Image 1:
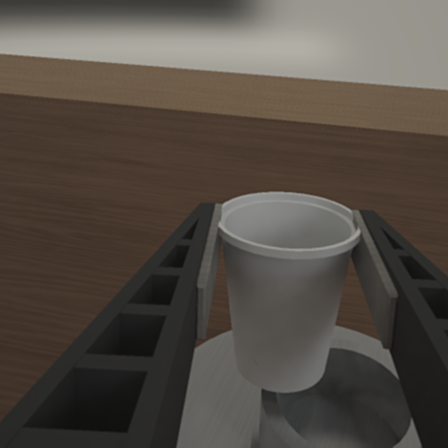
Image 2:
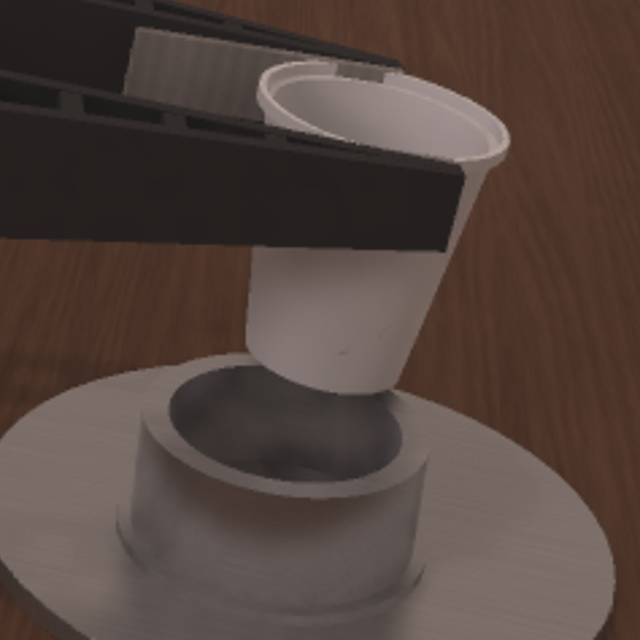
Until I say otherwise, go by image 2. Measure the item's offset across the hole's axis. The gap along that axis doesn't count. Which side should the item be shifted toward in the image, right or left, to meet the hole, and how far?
Left, 4.1 mm
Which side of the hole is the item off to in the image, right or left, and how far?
Right, 4.1 mm
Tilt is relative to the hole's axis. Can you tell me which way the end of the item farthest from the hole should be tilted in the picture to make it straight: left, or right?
Left
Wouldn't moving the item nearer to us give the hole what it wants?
Yes
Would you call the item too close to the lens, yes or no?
No
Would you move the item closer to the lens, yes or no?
Yes
